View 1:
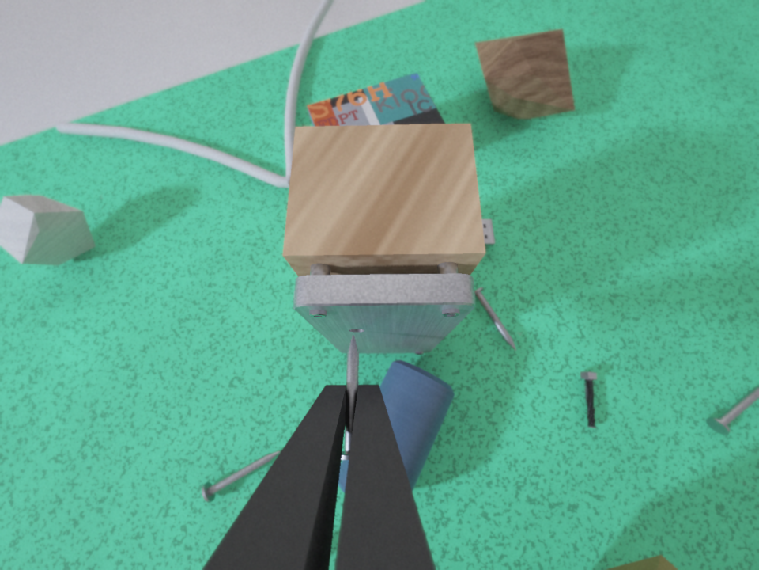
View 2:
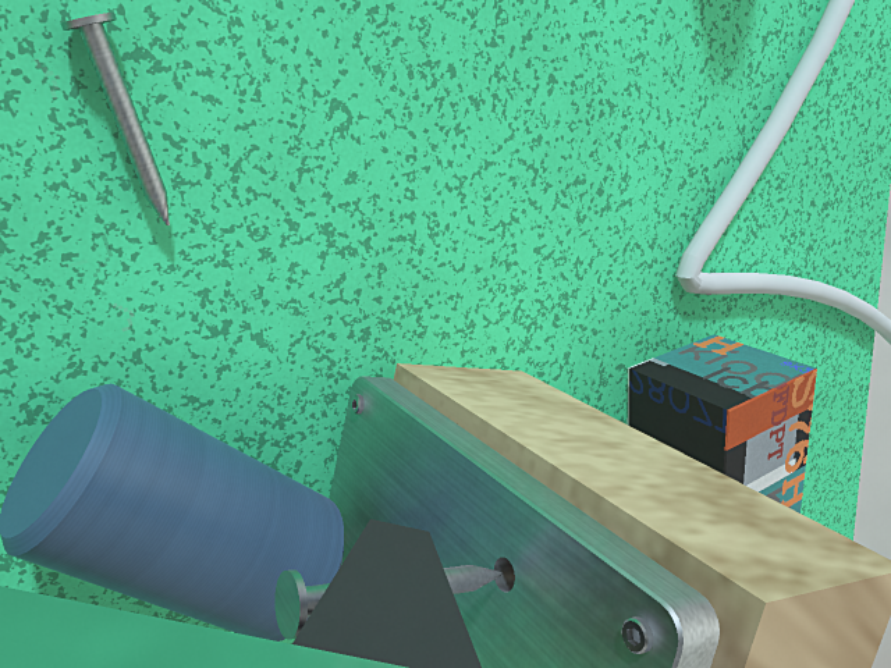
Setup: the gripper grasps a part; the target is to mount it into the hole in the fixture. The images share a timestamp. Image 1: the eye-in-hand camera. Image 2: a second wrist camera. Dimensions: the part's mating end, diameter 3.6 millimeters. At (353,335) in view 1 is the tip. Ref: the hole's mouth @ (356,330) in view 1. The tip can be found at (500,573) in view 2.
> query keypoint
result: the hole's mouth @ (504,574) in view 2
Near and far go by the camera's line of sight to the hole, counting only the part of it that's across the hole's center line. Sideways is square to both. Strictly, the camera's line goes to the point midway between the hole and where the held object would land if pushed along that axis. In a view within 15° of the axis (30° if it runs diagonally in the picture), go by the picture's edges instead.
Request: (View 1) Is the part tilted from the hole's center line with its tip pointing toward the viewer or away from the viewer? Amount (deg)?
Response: 0°

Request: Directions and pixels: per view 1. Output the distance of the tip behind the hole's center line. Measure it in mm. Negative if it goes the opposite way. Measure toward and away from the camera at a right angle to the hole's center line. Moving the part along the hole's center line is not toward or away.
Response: -1

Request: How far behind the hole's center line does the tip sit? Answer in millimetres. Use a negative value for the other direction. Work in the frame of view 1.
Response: -1

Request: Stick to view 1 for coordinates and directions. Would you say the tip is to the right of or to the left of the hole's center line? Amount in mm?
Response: Left, 1 mm

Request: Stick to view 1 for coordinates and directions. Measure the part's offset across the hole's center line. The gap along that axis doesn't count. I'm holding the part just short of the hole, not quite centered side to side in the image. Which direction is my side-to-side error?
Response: Leftward.
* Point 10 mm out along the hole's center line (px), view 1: (356,364)
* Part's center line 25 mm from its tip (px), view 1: (351,424)
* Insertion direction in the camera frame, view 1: [0.00, -0.95, 0.32]
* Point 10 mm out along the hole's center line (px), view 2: (449,582)
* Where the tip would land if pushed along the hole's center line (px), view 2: (509,572)
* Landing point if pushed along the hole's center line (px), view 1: (353,330)
